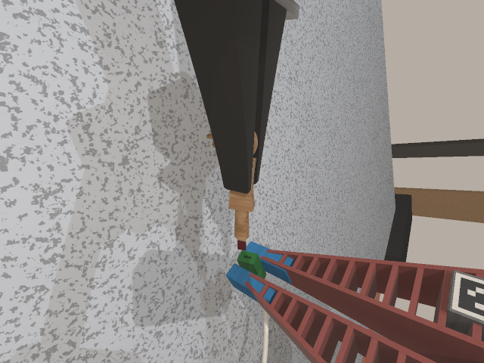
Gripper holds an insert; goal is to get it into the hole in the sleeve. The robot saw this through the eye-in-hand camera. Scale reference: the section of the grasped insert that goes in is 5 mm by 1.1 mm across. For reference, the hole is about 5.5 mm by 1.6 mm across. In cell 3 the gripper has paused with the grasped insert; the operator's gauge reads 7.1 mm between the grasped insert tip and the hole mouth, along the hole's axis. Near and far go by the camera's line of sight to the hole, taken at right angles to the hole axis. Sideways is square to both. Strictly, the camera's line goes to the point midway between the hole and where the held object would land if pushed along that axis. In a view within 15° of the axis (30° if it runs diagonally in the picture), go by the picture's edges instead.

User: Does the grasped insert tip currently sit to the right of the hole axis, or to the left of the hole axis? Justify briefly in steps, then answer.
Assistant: Tip at (241, 249), hole at (247, 257)
Gap along the axis ≈ 7.1 mm
Pushed straight in, it lands at (245, 256)
Its miss has a component of 1.5 px to the left
Scale that way ≈ 1.72 px/mm
Offset = 1.5 / 1.72 = 0.9 mm
Final answer: left
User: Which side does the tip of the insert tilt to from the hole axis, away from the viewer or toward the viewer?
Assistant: toward
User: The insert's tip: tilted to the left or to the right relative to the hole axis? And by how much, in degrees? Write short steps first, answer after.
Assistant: Tip at (241, 249)
30 mm back along its center line: (241, 205)
If it were straight, that would be at (224, 213)
The difference has a component of 19.5 px to the right
At about 2.0 px/mm, that's 19.5 / 2.0 = 9.8 mm
Its tail end leans asin(9.8 / 30) = 19° that way, so its tip points to the left
Final answer: 19° left
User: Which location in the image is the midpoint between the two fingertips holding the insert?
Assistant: (241, 186)
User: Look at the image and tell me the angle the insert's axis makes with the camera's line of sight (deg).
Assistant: 45
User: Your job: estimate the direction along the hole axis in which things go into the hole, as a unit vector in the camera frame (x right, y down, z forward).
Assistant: [0.29, 0.77, 0.57]
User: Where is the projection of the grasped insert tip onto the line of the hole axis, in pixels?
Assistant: (243, 249)
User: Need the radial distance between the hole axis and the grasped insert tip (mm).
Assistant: 1.3
